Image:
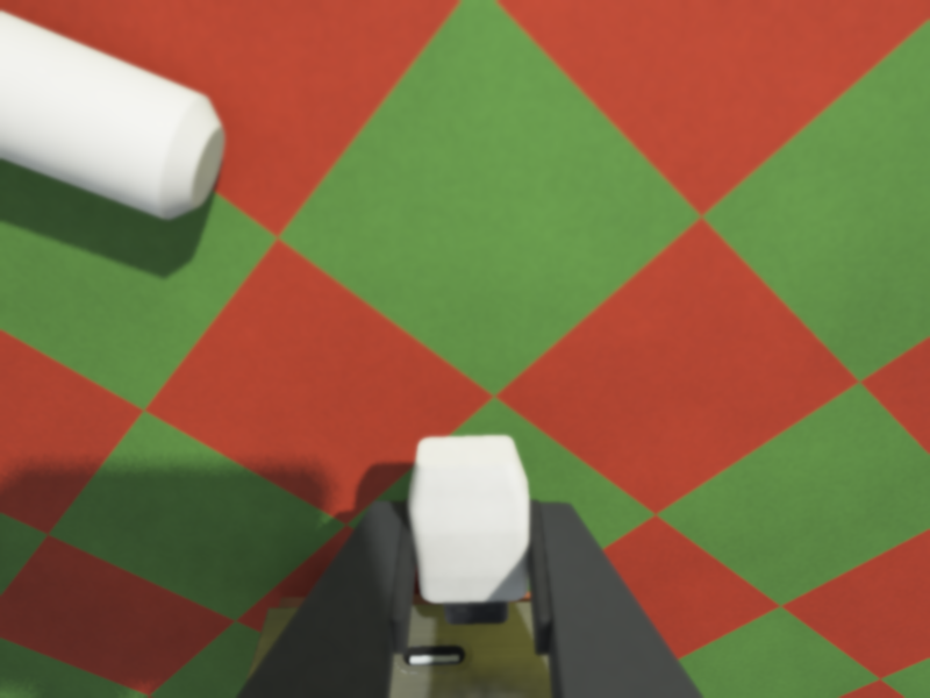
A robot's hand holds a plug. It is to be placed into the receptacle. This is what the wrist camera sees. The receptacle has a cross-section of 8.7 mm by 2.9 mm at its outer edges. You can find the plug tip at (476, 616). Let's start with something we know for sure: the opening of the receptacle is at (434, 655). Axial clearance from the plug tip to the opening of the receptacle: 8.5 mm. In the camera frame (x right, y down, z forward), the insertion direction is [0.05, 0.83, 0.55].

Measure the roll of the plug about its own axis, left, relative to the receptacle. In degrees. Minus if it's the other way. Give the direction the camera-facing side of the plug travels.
0
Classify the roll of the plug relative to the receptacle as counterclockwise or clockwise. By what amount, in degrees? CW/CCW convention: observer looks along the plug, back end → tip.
0°
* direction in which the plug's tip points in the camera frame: [0.05, 0.83, 0.55]
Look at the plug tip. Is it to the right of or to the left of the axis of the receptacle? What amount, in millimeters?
6.2 mm right
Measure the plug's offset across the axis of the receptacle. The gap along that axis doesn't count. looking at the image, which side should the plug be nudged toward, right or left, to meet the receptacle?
left
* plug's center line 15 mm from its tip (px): (471, 539)
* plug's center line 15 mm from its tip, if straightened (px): (471, 539)
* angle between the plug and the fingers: 90°
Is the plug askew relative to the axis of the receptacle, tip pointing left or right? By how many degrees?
0°
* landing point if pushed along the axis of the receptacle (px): (479, 654)
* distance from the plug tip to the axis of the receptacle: 6.2 mm
